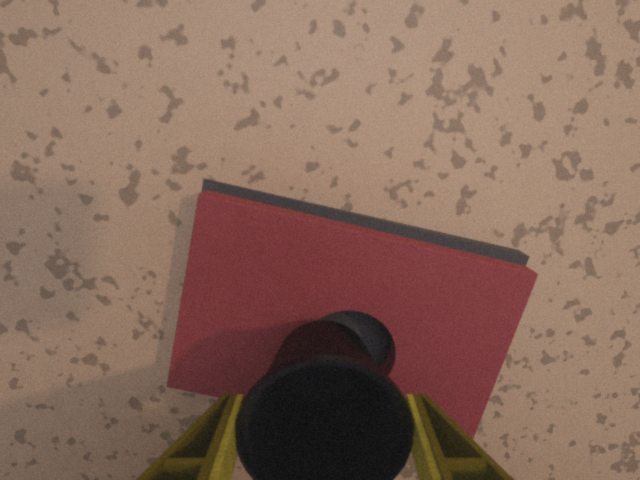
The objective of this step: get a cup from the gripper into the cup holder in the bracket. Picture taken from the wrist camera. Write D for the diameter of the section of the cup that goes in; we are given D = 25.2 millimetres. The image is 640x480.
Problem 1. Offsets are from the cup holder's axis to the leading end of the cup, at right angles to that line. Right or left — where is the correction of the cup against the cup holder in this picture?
Right

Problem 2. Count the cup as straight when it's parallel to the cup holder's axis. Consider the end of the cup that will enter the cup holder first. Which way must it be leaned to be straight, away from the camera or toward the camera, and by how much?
Away from the camera, 2°

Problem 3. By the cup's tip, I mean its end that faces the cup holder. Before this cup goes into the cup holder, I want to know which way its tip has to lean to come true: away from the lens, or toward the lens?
Away from the lens

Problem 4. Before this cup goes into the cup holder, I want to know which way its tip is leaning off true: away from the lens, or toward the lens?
Toward the lens
